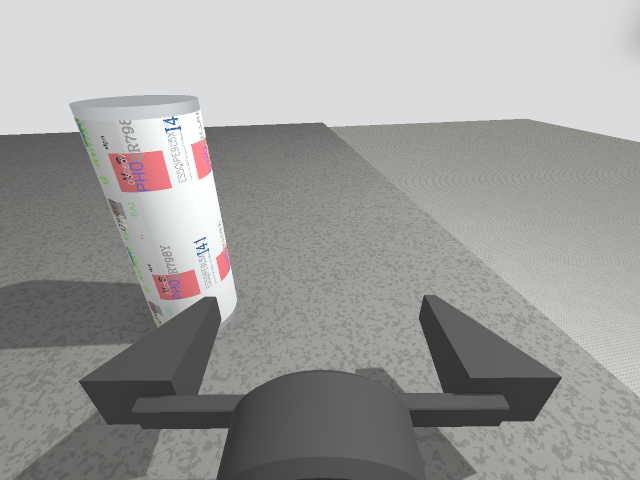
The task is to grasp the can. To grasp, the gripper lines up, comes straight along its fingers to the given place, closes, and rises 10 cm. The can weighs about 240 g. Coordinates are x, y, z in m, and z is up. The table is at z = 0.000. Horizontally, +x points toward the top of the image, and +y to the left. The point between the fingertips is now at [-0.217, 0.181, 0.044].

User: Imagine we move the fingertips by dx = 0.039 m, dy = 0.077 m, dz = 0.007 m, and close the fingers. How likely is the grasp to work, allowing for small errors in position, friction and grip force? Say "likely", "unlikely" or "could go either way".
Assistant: likely

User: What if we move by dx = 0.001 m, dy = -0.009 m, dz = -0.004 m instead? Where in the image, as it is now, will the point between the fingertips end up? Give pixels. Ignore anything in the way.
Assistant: [338, 311]

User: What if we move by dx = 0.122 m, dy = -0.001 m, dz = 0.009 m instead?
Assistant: [320, 195]
